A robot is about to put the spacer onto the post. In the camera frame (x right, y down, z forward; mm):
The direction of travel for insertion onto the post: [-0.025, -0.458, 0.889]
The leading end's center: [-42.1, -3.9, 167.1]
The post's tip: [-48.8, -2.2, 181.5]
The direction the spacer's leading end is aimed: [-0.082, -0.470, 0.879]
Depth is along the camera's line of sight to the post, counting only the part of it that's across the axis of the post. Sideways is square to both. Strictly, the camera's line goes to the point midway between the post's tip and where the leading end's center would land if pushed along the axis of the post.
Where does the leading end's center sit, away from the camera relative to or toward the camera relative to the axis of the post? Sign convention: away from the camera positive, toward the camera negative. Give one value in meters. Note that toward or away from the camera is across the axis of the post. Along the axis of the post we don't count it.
-0.0101
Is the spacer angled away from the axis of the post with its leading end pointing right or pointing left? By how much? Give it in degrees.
left, 3°
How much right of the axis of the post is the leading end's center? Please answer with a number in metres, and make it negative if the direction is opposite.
0.0018
